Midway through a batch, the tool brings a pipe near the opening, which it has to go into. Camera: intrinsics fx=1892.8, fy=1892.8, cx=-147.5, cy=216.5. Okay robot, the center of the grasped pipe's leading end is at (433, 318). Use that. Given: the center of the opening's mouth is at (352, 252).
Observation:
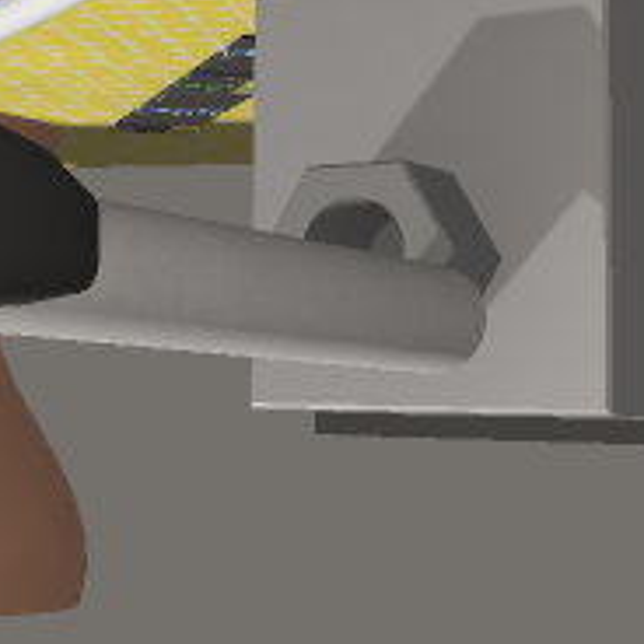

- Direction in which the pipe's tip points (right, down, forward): [0.66, 0.10, 0.74]
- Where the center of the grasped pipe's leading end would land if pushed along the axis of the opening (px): (434, 319)
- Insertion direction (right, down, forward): [0.67, 0.10, 0.74]
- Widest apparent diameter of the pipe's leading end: 108 px
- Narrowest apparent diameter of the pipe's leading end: 102 px
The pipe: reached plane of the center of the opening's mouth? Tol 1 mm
Yes
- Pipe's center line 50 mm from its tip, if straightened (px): (132, 275)
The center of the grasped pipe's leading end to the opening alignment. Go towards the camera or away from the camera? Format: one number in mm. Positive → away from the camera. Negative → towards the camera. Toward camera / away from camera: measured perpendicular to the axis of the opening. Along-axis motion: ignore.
9.4
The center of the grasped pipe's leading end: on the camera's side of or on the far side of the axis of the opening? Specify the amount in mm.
Camera's side, 9.4 mm
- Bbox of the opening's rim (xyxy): [301, 197, 404, 308]
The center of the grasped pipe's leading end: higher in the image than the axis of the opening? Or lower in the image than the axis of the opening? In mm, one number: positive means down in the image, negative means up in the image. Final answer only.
4.9
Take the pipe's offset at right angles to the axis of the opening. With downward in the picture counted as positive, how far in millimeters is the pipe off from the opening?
+4.9 mm
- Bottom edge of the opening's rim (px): (342, 308)
